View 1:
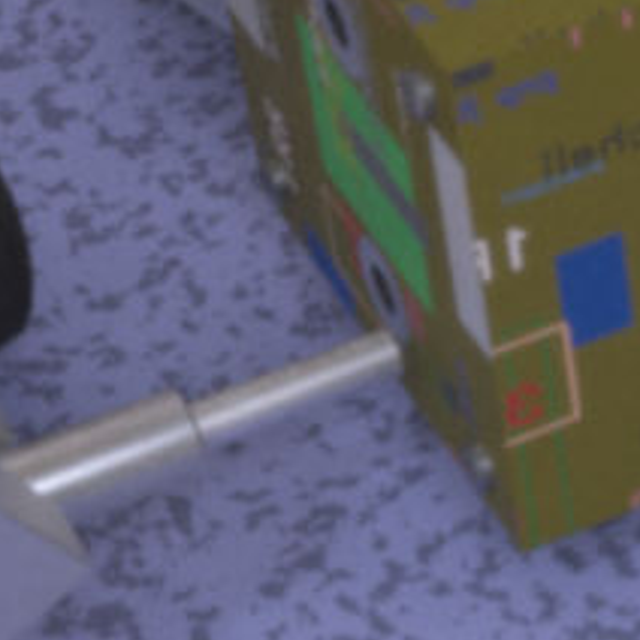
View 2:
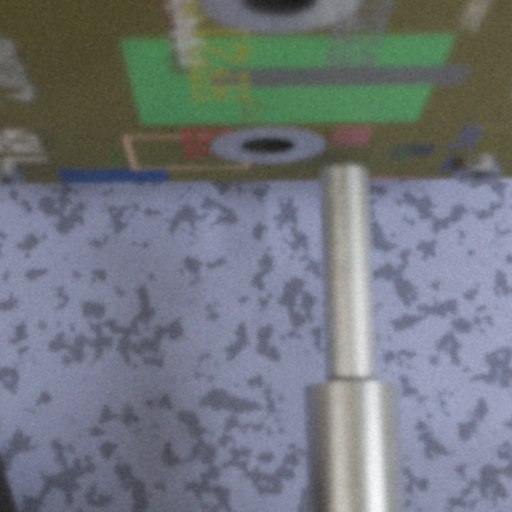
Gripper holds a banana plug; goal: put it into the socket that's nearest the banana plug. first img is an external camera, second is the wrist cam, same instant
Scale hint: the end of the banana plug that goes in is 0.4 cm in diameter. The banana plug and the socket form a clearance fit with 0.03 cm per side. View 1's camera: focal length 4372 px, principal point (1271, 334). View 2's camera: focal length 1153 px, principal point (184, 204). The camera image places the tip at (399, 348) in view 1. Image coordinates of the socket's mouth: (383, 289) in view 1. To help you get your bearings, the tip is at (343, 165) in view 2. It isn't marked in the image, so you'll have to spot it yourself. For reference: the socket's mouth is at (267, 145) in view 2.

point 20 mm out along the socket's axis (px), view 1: (149, 379)
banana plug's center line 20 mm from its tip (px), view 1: (162, 440)
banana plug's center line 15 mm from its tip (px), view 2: (350, 348)
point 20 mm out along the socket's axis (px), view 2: (272, 391)
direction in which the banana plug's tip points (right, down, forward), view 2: [0.00, -0.97, 0.26]
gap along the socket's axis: 2 mm
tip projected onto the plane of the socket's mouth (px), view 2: (343, 147)
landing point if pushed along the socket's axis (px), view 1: (417, 341)

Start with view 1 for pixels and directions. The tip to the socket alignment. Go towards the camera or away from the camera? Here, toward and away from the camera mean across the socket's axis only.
away

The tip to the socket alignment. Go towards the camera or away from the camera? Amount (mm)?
4 mm away
